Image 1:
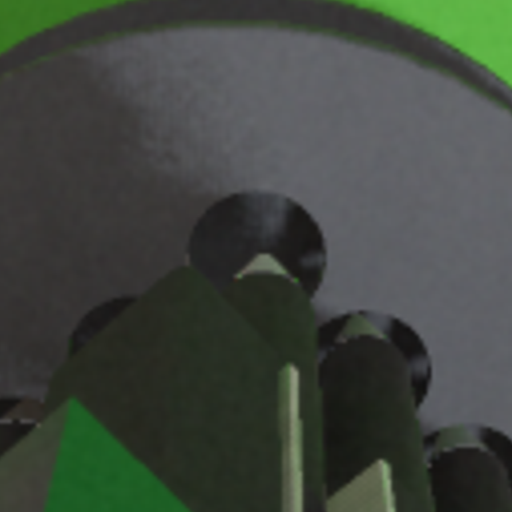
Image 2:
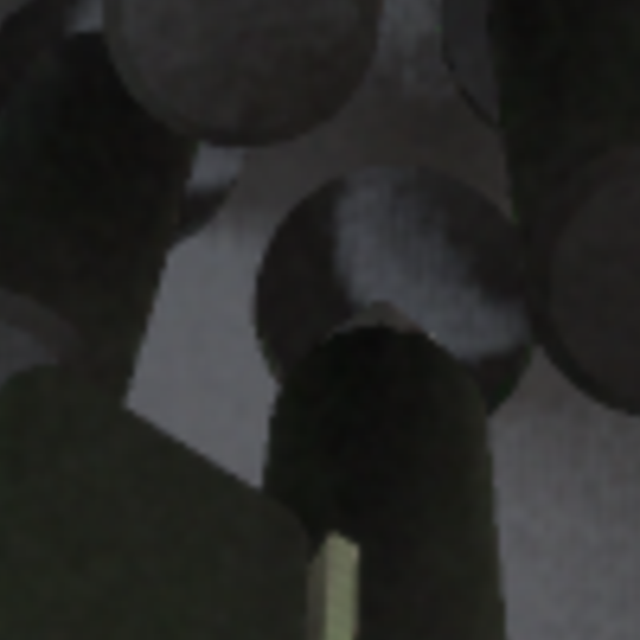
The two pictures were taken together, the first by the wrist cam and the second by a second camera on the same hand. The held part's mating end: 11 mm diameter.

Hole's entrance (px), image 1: [256, 258]
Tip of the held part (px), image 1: [263, 262]
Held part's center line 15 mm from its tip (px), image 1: [263, 306]
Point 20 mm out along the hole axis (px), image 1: [255, 317]
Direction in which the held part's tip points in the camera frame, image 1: [0.00, -0.47, 0.88]
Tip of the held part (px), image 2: [381, 318]
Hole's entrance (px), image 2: [396, 307]
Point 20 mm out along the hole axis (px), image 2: [395, 427]
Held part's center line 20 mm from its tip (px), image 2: [378, 440]
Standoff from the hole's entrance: 1.3 mm
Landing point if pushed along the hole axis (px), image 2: [382, 311]
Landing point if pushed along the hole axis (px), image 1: [264, 258]
